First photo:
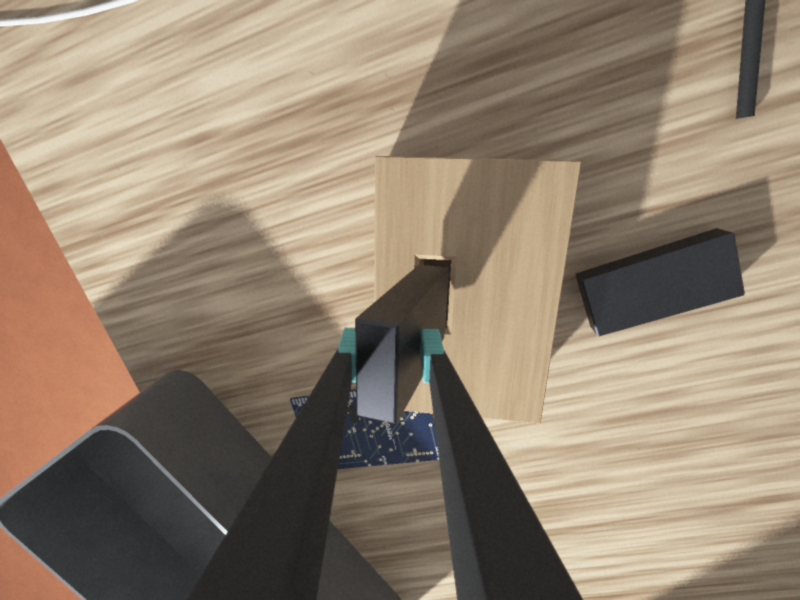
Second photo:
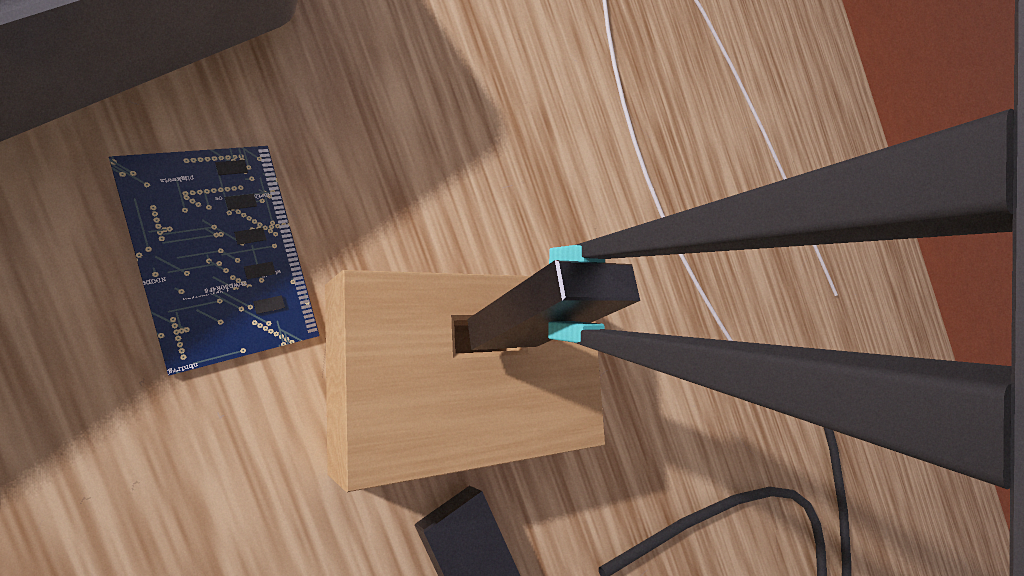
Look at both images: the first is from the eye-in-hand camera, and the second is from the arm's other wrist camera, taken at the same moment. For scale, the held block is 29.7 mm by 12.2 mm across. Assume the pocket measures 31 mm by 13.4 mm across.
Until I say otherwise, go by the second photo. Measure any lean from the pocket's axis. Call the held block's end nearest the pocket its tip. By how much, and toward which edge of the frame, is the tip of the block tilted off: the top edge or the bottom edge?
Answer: 11° toward the bottom edge
